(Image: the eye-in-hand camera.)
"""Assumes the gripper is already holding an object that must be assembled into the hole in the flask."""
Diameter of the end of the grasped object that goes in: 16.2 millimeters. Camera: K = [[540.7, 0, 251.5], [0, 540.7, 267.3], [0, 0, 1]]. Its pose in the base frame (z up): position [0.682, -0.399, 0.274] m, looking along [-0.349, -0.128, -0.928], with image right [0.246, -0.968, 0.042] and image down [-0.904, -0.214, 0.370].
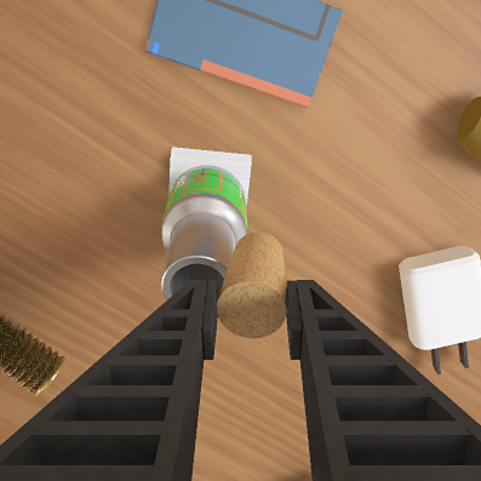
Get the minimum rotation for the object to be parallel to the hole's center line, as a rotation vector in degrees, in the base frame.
[5, 1, 1]
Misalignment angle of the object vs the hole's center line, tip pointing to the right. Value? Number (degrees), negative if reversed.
6
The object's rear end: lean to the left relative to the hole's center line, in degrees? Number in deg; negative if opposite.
6
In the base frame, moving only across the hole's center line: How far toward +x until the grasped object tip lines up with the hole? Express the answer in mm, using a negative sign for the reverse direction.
-16.7
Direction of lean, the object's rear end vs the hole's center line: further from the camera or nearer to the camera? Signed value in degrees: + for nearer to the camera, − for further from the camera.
0
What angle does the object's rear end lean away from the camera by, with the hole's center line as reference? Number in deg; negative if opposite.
0
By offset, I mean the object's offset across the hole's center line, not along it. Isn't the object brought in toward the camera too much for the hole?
Yes
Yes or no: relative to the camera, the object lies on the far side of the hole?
No
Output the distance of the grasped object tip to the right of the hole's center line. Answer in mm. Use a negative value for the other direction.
17.6
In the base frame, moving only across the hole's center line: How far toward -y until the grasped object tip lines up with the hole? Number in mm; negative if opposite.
-14.5
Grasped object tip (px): (258, 253)
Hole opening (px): (198, 288)
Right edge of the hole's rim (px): (226, 288)
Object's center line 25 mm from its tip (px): (252, 302)
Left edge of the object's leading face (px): (234, 252)
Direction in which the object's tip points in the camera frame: [0.07, -0.51, 0.86]
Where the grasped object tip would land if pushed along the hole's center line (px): (258, 250)
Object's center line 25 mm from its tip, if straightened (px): (262, 302)
